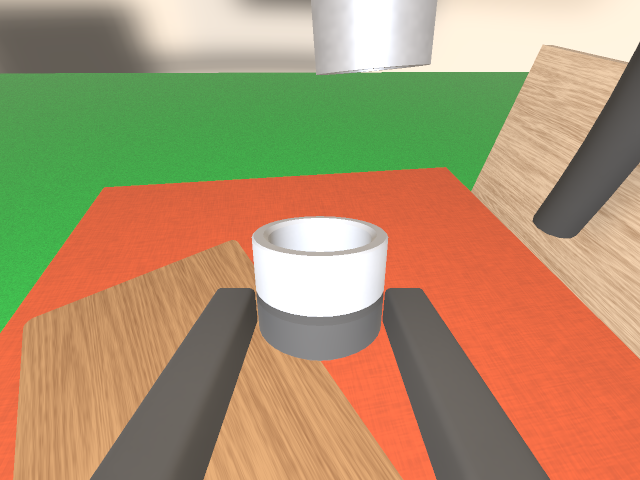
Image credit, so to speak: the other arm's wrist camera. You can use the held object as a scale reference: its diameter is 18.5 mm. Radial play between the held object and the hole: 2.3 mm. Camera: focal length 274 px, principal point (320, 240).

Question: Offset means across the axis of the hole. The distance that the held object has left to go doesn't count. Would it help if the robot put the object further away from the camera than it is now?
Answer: Yes
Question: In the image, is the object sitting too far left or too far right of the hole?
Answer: Right
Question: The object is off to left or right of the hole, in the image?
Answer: Right
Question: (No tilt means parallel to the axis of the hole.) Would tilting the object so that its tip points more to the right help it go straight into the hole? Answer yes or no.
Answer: no
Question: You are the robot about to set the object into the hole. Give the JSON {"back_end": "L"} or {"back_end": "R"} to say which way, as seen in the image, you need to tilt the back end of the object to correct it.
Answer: {"back_end": "R"}
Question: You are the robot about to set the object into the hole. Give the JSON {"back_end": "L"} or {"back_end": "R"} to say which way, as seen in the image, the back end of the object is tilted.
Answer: {"back_end": "L"}
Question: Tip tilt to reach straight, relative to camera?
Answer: 11° toward the camera.
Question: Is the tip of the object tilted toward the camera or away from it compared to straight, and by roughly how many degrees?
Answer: Away from the camera, 11°
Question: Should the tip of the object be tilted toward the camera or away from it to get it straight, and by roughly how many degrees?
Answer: Toward the camera, 11°
